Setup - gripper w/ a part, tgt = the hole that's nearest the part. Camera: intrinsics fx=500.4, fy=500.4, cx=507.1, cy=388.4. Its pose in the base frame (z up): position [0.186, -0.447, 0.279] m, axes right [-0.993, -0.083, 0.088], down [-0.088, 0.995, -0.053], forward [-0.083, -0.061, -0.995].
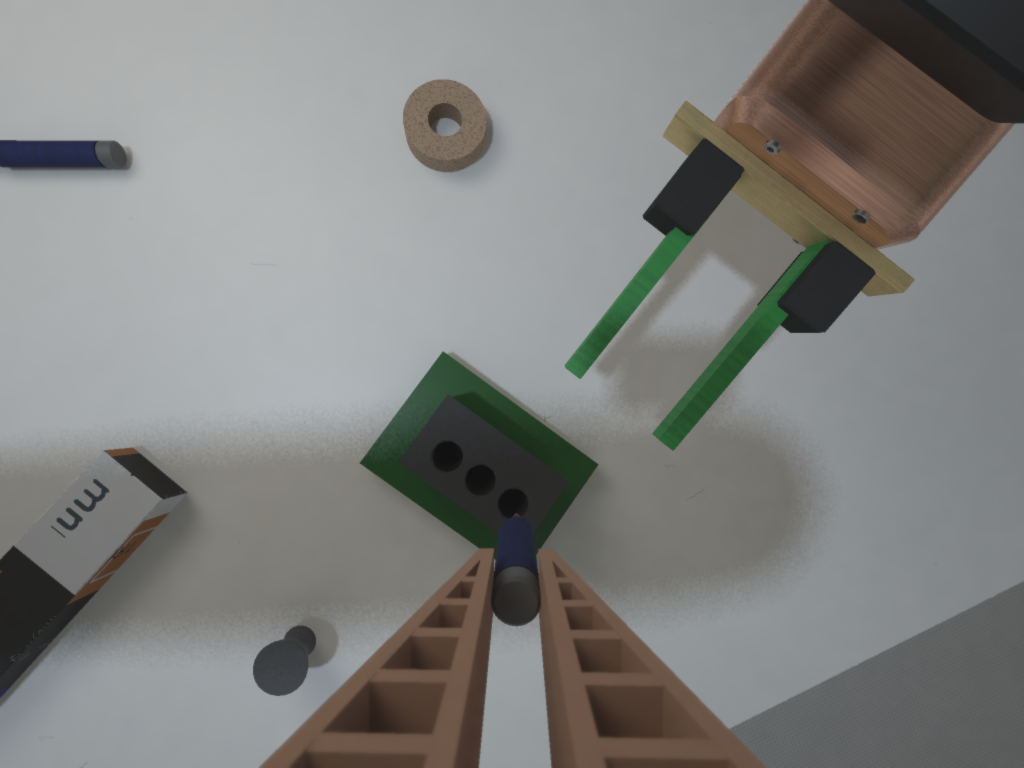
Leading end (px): (516, 514)
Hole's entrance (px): (513, 504)
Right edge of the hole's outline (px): (528, 504)
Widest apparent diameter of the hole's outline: 31 px
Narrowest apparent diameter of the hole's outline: 30 px
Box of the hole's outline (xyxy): [498, 488, 528, 519]
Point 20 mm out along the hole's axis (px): (518, 512)
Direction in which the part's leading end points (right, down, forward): [0.02, 0.00, 1.00]
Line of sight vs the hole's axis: 11 deg
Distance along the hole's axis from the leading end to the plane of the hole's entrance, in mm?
Unclear from nearly end-on: probably 0 to 21 mm. A side view would help.
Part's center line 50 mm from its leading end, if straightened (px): (532, 545)
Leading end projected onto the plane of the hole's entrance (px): (513, 509)
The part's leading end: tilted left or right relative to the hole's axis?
Right
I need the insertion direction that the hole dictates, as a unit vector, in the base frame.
[0.00, 0.00, -1.00]
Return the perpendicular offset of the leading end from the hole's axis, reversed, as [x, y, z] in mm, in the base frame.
[0.1, -2.3, 0.0]
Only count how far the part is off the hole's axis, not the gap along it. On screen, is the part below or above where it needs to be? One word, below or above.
below
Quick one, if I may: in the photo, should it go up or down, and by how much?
Up, 2 mm
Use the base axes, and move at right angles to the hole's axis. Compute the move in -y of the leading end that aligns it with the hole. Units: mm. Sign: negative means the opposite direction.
+2
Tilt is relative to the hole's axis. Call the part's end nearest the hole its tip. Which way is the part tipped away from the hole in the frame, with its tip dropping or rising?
rising
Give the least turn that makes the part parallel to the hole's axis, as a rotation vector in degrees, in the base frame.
[4, -6, 0]
